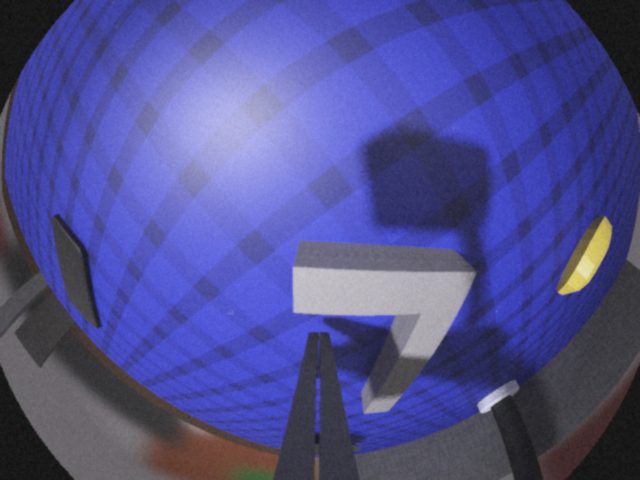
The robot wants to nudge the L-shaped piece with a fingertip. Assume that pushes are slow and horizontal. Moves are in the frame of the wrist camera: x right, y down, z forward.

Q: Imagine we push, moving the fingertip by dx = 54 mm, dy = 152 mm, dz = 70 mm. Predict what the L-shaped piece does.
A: It slides along with almost no turn.

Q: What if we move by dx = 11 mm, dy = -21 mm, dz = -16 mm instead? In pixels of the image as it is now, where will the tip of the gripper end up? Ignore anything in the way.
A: (343, 304)

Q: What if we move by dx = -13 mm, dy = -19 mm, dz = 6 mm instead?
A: (294, 295)

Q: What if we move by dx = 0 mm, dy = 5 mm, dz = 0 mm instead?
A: (319, 342)

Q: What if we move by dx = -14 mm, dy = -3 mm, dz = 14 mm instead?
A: (295, 318)

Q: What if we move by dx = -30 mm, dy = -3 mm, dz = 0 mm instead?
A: (261, 327)
